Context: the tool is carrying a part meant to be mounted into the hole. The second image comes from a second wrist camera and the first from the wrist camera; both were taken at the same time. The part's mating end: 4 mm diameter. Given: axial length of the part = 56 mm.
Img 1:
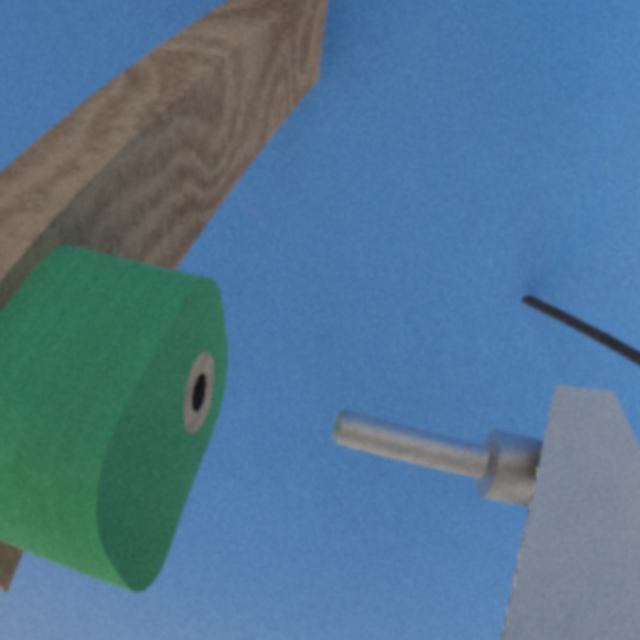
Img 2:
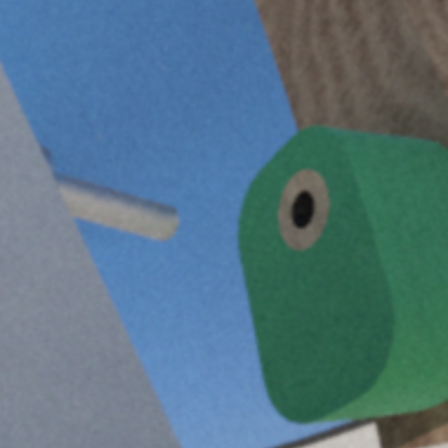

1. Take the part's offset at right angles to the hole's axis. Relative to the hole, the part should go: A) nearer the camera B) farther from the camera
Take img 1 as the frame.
B

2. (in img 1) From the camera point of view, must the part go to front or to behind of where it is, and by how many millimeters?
To behind, 3.3 mm

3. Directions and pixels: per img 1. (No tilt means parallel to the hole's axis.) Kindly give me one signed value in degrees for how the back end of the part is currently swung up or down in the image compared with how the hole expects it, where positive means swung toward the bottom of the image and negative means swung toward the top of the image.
+3.7°

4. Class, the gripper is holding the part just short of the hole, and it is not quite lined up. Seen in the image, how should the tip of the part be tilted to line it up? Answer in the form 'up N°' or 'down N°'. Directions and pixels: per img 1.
down 3.7°

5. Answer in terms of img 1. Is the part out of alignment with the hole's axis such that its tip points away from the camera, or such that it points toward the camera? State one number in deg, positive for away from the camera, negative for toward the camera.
-9.7
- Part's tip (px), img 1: (334,424)
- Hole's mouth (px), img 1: (199,392)
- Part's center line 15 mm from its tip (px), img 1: (463,457)
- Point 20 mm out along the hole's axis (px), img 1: (360,429)
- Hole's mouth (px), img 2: (303,209)
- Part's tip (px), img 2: (171,224)
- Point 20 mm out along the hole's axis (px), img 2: (159,195)
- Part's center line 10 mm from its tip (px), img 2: (97,204)
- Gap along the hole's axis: 17.4 mm
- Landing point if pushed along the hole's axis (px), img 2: (294,234)
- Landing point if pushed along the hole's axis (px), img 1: (189,390)

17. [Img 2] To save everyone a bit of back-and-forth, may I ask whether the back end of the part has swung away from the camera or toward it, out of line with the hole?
Toward

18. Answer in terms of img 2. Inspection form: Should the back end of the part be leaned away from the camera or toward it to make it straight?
The back end should be leaned 7.0° away from the camera.
